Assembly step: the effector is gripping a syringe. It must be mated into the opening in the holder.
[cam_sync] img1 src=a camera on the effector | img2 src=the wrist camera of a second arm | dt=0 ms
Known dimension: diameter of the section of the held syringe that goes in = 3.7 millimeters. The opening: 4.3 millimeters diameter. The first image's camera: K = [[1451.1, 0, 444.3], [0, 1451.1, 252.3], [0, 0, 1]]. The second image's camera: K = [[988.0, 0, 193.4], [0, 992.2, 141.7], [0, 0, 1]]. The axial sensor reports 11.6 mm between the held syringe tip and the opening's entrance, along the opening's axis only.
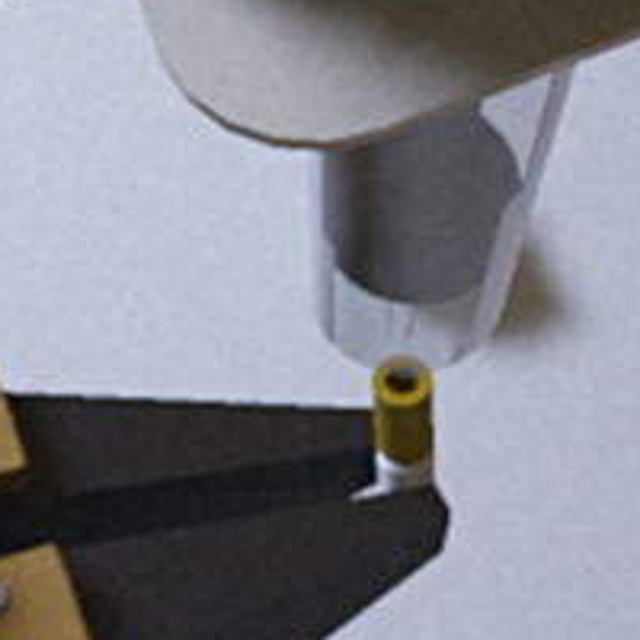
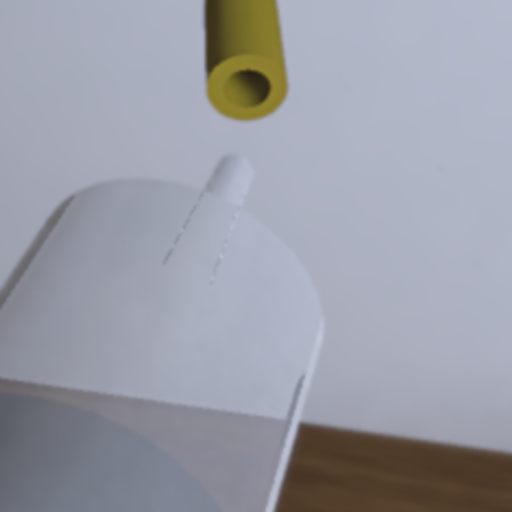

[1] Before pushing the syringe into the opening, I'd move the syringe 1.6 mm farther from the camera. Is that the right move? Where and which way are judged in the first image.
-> No. Tilt the syringe's tail end 4 degrees left and 18 degrees farther from the camera, pivoting on its tip. Then make that move, and slide it straight in.
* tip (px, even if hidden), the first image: (399, 331)
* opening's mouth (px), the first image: (402, 380)
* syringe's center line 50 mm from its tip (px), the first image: (427, 122)
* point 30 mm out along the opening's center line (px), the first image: (392, 211)
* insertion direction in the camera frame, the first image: [0.01, 0.66, 0.75]
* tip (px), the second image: (235, 169)
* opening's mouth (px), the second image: (247, 88)
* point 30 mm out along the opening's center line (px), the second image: (268, 359)
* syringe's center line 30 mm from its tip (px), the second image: (92, 475)
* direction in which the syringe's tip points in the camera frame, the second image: [0.31, -0.56, 0.77]
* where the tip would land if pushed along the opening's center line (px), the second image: (230, 83)
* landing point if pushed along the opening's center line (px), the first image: (402, 390)
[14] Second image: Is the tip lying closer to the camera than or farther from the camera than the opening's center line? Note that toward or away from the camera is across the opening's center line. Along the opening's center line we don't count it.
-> closer
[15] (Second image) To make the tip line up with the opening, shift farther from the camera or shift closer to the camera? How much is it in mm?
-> farther, 0.7 mm
